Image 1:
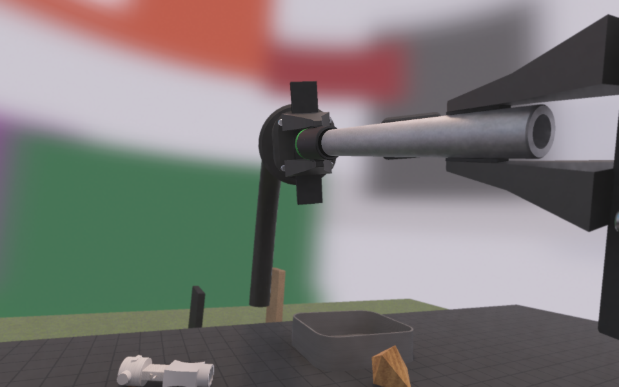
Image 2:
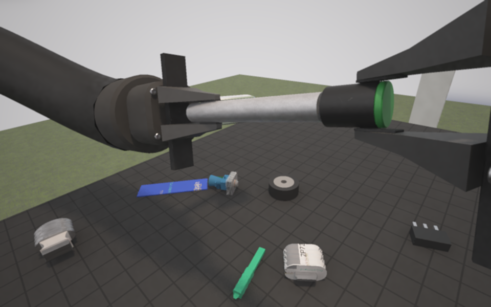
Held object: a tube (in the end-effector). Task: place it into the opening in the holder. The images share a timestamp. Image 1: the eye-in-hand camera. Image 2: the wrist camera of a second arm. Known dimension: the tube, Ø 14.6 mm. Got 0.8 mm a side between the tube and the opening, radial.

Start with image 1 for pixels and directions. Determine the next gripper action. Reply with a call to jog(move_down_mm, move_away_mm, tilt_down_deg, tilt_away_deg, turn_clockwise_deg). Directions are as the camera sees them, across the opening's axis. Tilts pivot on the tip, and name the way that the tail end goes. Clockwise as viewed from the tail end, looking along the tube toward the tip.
jog(0.0, 0.0, 0, 0, 0)

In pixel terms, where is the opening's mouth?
[330, 142]

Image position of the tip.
[332, 142]

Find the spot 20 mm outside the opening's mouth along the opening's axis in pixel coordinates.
[351, 141]

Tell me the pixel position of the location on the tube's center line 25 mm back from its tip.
[360, 141]

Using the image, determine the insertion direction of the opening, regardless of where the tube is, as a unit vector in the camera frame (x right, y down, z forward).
[-0.48, -0.11, 0.87]

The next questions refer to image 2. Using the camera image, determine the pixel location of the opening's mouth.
[327, 107]

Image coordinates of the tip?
[323, 107]

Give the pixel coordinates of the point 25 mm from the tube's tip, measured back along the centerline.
[280, 109]

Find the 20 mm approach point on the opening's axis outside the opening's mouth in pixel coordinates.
[291, 108]

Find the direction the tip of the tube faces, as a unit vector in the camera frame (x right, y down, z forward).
[0.74, 0.08, -0.67]

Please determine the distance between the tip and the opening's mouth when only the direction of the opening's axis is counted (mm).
2.3 mm

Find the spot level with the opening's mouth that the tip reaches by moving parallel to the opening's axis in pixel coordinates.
[327, 107]

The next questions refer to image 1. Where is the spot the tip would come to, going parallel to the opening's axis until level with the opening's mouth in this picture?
[330, 142]

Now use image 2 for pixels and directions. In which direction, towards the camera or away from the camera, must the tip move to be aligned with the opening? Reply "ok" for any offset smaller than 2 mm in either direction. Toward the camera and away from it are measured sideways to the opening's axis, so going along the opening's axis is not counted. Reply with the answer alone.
ok

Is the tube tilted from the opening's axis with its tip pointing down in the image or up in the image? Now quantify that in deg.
0°
